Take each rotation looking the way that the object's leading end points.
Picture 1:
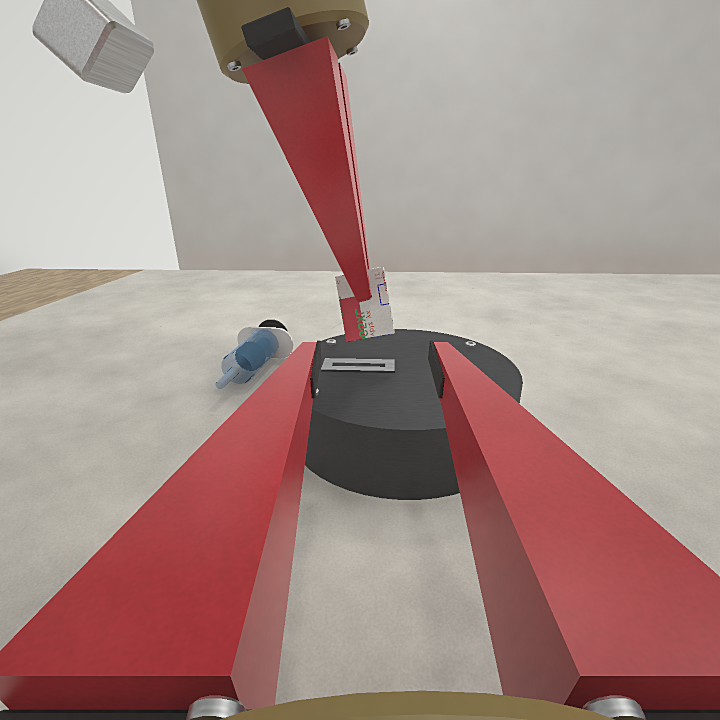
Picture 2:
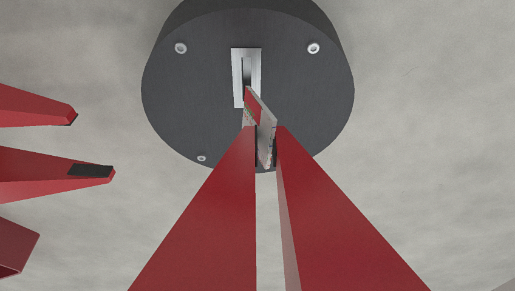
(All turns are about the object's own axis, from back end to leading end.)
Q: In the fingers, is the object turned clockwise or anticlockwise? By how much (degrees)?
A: clockwise, 6°
